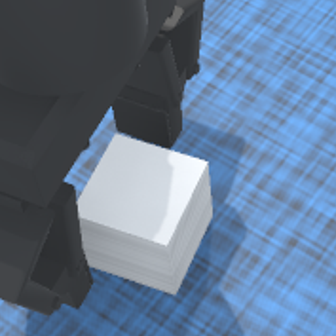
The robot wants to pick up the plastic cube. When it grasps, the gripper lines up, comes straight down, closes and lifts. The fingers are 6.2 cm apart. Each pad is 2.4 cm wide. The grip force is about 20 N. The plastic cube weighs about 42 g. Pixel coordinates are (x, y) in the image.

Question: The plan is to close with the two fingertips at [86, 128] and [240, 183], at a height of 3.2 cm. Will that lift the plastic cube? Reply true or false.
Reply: true
